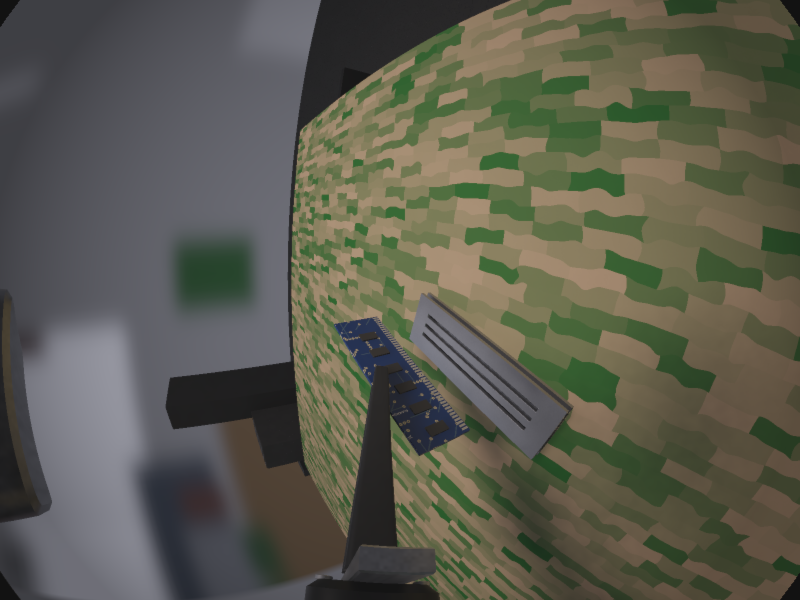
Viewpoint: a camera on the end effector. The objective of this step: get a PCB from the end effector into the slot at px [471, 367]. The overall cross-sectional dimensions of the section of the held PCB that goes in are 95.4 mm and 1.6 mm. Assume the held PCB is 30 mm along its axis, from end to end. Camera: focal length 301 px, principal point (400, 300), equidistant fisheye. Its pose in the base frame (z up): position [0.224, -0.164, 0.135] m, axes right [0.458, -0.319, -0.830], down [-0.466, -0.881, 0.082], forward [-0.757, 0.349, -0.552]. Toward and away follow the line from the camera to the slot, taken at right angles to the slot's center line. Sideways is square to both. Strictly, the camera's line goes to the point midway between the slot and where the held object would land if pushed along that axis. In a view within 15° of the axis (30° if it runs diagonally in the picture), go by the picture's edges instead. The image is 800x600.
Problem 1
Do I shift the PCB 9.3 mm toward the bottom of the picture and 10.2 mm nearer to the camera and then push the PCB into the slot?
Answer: No. Turn the PCB 4.6° anticlockwise, as seen from its rear end. Then make that move, and push it straight in.
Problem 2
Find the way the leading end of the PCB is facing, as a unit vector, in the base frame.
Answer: [0.04, 0.03, -1.00]
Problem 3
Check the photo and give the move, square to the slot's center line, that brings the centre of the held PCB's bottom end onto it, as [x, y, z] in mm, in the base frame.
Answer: [9.0, -10.5, 0.0]
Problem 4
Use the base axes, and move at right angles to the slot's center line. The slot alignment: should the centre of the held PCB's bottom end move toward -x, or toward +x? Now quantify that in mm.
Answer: +x, 9.0 mm
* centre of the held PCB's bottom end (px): (416, 366)
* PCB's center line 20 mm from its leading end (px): (385, 375)
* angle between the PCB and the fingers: 58.5°
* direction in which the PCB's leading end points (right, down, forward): [0.84, -0.13, 0.53]
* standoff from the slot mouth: 30.9 mm
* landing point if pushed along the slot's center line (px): (456, 355)
